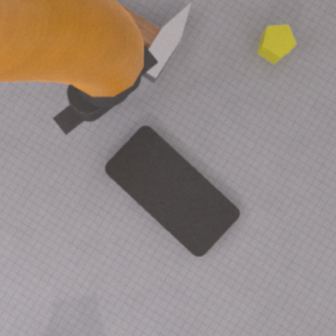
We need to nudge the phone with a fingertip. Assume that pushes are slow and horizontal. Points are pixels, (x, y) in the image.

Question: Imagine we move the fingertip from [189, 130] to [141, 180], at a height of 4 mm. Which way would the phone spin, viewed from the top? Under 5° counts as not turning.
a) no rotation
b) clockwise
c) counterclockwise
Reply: c
